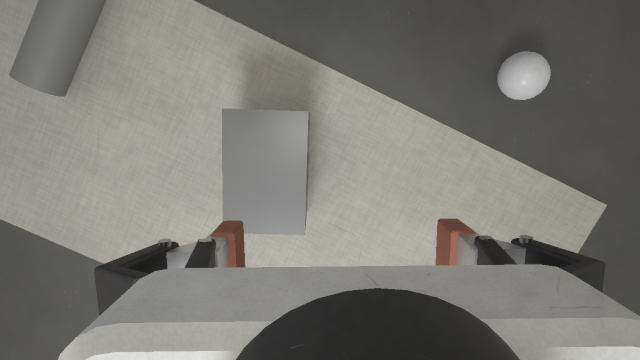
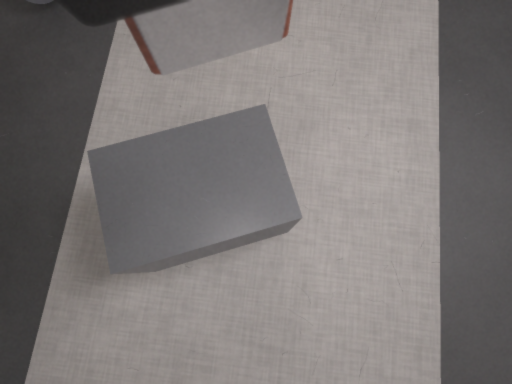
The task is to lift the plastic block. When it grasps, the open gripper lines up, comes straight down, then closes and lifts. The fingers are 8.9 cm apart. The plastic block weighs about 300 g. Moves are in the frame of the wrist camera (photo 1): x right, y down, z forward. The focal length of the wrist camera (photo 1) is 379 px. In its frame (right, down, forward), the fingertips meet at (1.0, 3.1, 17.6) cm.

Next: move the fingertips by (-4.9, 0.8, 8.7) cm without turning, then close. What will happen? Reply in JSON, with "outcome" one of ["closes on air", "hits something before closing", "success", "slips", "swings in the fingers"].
{"outcome": "closes on air"}
